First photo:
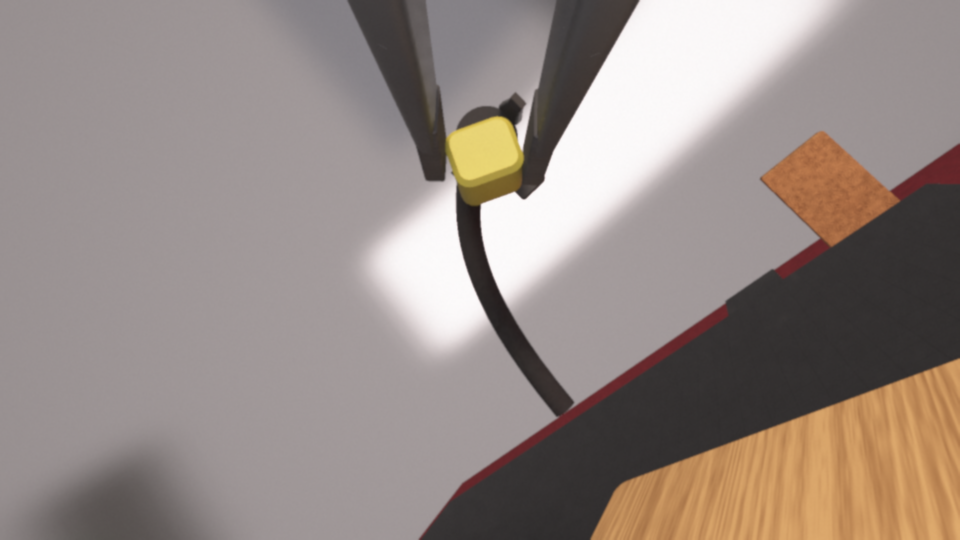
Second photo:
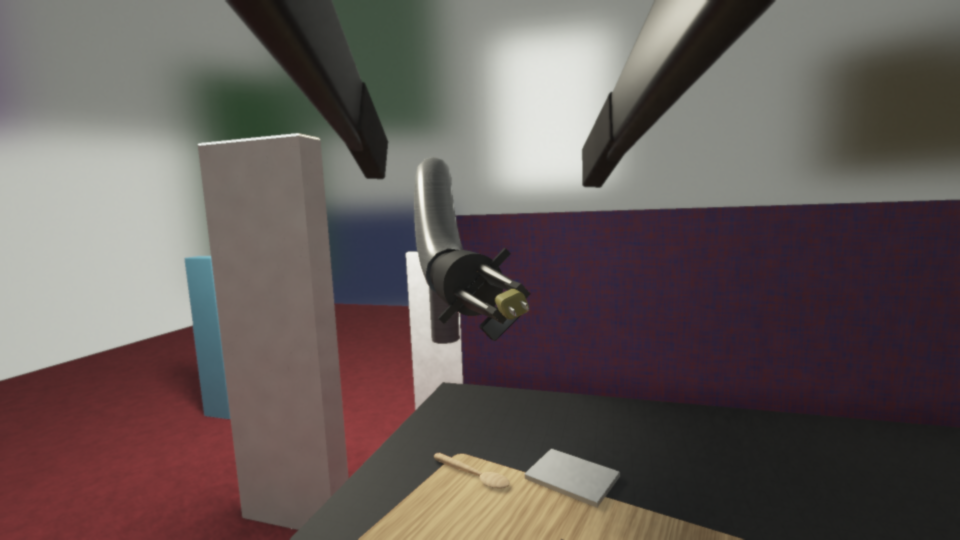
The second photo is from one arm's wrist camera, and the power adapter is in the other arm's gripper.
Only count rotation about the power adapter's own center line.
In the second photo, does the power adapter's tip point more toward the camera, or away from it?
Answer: toward

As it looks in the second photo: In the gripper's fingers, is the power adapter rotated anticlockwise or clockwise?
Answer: clockwise
